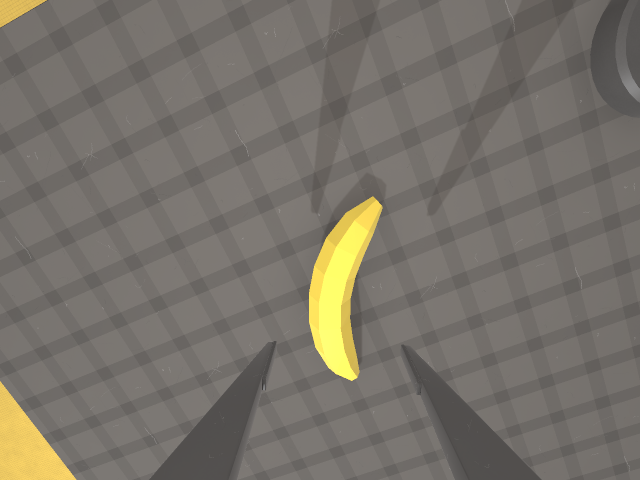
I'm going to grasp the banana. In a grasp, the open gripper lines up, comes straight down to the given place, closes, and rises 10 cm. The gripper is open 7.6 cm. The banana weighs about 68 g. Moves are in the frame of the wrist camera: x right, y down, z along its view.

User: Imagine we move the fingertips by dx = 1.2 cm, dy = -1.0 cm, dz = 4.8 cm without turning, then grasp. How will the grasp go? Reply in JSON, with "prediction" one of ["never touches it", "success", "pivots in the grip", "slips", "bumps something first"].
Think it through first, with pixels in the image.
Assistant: Open fingertips: (301, 310) and (398, 313)
Their height above the table: 0.5 cm
Way in: clear.
The fingers overlap it by 2.2 cm from their tips.
Width at the pads: 3.2 cm
Once gripped, the pads press on it about 15° from head-on.
Weight: about 68 g
Center of mass: (338, 296), 1.8 cm horizontally from the middle of where it's gripped
The pads can hold that.
Answer: {"prediction": "success"}
